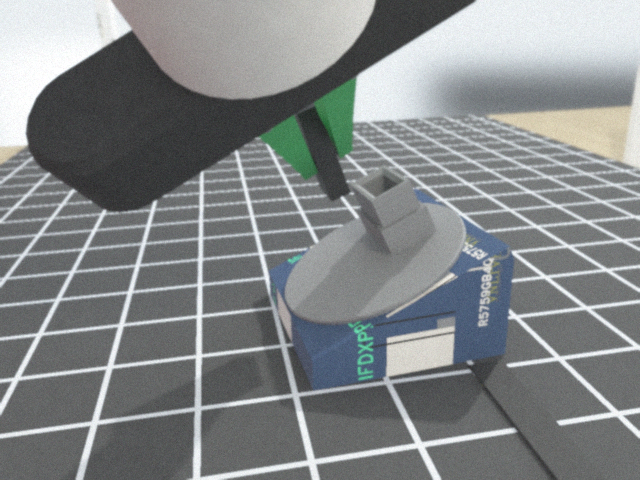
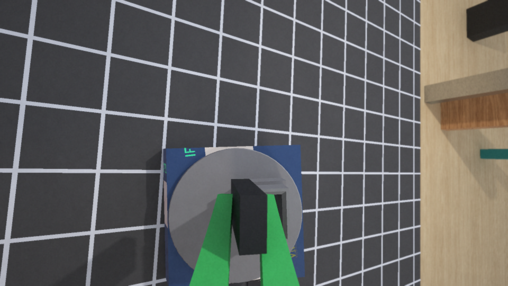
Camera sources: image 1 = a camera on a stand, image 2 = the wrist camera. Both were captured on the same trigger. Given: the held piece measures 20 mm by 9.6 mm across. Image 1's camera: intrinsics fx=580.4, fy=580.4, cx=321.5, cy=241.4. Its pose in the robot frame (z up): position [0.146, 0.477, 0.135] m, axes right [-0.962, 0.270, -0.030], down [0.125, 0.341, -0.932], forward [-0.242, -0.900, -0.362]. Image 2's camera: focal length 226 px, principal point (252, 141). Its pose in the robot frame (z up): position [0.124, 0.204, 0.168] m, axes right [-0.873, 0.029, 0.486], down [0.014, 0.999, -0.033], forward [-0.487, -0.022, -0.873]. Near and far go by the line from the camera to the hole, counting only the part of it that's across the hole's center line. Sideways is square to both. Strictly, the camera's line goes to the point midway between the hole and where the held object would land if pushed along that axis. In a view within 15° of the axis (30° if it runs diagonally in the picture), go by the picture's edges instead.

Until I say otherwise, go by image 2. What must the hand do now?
Tilt the held piece's tail end 4° to the left, pivoting on its leading end. Turn it 2° anticlockwise, as seen from its tail end. Move the held piece 12 mm to the right and 17 mm further from the camera. Then slide it straight in.
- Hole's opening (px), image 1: (378, 182)
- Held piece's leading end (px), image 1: (335, 191)
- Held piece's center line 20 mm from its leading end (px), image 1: (320, 151)
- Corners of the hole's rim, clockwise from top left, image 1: (358, 182), (380, 170), (399, 182), (375, 195)
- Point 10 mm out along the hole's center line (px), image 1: (369, 162)
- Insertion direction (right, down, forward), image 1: [0.42, 0.80, 0.43]
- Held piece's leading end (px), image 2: (239, 198)
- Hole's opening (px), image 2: (272, 216)
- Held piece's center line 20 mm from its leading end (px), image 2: (245, 208)
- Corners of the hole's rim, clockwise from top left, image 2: (261, 196), (282, 195), (283, 236), (262, 237)
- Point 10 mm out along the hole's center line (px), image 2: (276, 222)
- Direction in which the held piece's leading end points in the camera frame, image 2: [-0.16, 0.03, 0.99]
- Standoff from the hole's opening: 2 mm
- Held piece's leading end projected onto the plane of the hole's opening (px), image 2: (239, 197)
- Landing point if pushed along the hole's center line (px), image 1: (337, 194)
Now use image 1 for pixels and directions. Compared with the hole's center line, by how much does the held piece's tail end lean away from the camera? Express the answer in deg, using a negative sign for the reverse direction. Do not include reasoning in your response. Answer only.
+1
